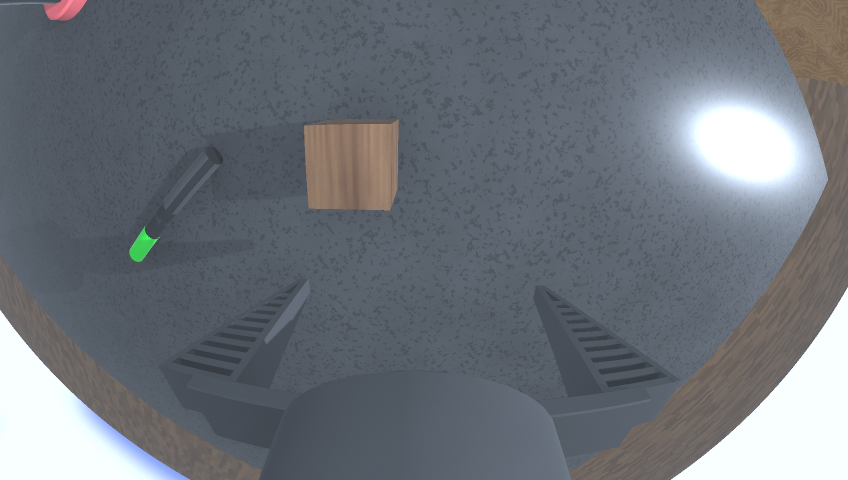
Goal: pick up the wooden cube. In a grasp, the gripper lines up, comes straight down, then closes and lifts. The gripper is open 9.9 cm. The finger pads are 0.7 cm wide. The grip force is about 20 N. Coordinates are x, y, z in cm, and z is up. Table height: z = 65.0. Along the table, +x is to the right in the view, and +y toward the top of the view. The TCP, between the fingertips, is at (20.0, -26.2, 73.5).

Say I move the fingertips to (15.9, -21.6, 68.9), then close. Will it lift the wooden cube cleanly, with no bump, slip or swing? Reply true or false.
true

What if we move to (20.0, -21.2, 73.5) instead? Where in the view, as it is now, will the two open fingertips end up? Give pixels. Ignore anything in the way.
(292, 172) and (551, 179)

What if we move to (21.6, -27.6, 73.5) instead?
(347, 312) and (561, 315)

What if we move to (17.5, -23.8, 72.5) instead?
(259, 226) and (479, 232)

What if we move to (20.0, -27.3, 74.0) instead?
(310, 312) and (533, 318)
